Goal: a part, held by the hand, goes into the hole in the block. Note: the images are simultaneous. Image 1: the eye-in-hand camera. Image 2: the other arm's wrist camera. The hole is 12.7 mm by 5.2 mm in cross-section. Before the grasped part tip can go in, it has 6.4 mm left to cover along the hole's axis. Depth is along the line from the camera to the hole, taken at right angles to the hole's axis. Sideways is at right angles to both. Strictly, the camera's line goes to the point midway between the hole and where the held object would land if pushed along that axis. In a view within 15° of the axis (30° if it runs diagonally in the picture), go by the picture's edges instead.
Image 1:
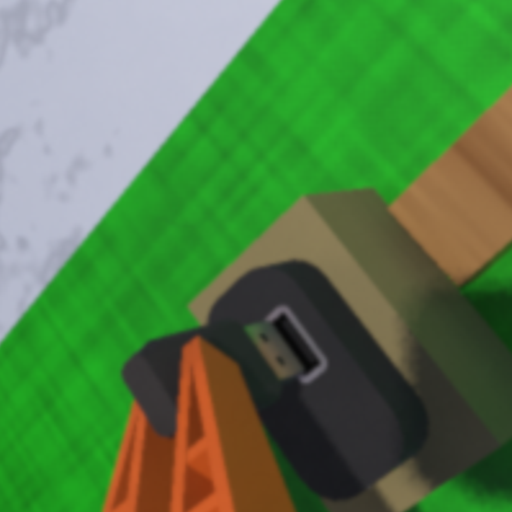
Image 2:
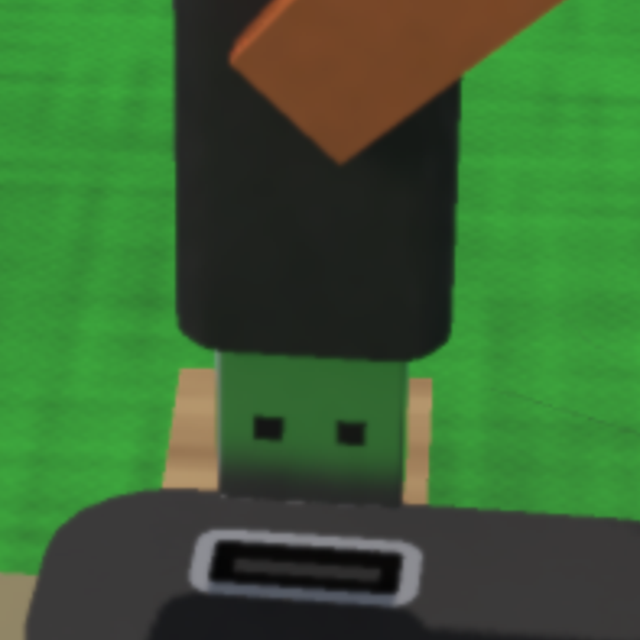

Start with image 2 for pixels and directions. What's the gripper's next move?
It's lined up and straight, so push it straight in.

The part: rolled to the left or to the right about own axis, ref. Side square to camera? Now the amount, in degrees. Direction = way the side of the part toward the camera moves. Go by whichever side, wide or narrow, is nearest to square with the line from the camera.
5° left
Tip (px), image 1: [279, 350]
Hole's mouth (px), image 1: [294, 344]
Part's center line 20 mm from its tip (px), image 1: [224, 370]
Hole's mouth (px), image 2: [306, 567]
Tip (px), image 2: [312, 486]
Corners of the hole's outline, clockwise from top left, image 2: [215, 539], [404, 552], [398, 596], [206, 582]
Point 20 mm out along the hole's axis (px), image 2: [312, 307]
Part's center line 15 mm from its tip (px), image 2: [314, 286]
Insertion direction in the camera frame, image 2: [-0.01, 0.81, 0.59]
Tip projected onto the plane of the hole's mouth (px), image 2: [310, 567]
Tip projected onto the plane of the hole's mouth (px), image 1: [295, 345]

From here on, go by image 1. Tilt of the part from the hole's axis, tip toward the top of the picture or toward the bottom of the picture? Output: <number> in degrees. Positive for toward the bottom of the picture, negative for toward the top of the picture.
0
